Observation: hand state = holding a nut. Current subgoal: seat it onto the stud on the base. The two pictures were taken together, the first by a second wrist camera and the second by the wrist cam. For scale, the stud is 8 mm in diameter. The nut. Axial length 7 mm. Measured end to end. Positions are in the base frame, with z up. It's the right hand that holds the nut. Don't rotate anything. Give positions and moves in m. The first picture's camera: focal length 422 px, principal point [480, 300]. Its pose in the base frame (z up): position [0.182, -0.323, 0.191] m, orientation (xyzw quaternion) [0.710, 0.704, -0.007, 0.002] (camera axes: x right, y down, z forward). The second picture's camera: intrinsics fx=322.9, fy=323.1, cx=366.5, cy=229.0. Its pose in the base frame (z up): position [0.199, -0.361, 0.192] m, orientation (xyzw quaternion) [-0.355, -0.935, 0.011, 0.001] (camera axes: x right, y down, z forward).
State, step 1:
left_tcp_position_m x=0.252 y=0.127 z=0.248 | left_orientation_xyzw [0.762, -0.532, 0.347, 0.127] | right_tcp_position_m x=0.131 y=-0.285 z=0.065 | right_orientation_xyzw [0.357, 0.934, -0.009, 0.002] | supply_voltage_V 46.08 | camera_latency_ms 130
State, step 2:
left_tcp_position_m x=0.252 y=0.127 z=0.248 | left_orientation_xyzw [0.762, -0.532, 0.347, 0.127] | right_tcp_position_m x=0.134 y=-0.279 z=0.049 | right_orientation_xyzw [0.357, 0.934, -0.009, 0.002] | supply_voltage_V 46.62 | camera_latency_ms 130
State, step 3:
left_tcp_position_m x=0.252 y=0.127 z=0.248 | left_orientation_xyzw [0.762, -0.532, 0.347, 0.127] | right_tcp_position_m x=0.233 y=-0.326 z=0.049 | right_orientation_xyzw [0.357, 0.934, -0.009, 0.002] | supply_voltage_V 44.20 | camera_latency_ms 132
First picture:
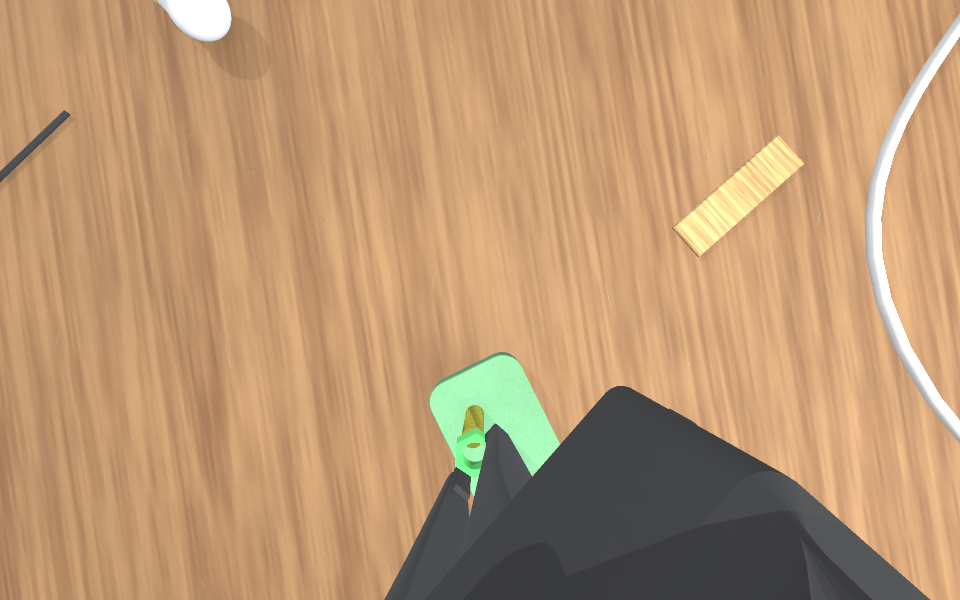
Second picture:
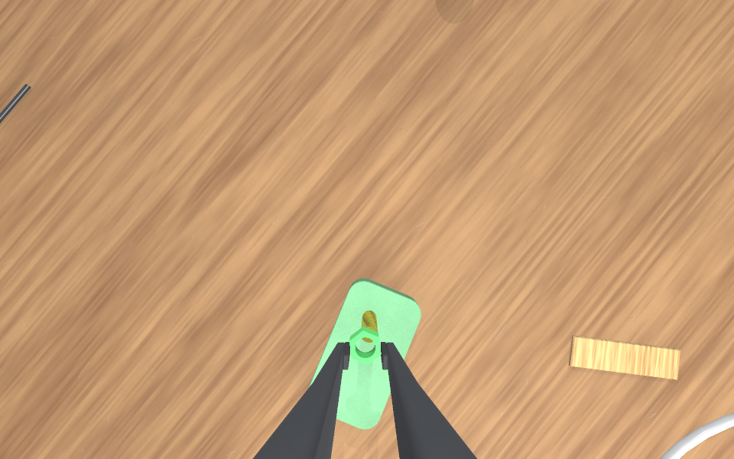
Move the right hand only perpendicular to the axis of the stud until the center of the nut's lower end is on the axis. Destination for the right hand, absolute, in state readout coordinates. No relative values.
x=0.230 y=-0.327 z=0.049
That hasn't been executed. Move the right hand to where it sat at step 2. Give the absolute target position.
x=0.134 y=-0.279 z=0.049
